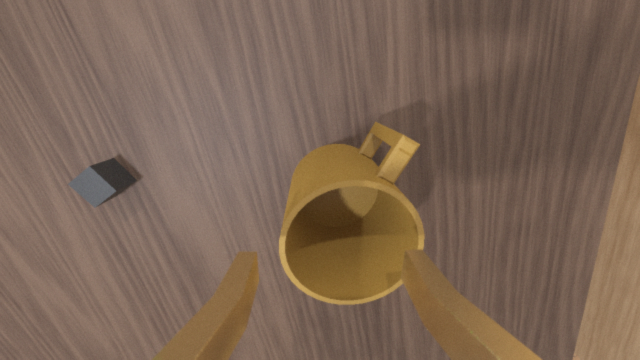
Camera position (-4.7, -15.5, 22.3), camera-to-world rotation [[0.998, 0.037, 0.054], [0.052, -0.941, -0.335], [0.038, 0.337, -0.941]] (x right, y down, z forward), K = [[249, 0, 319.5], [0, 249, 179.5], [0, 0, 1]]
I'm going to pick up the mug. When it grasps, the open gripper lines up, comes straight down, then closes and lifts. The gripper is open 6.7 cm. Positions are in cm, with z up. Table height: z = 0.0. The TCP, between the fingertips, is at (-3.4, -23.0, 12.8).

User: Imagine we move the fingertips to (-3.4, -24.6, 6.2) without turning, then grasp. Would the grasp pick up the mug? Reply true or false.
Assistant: true

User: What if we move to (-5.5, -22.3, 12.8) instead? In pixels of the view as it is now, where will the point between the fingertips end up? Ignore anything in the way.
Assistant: (285, 252)

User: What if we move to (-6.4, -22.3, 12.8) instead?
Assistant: (264, 250)

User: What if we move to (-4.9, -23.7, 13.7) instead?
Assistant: (297, 291)

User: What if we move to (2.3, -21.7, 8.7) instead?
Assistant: (419, 205)

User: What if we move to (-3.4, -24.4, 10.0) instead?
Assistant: (325, 253)

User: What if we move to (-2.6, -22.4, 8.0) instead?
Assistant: (338, 207)

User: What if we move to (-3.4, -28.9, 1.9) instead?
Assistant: (317, 241)
